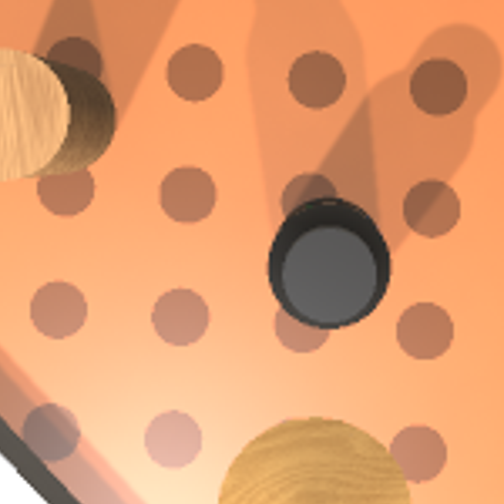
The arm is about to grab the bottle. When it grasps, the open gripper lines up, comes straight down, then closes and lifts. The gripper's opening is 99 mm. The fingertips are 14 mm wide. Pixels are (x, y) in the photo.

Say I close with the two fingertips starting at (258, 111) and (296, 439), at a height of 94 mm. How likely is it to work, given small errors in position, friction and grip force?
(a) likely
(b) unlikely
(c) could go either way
c
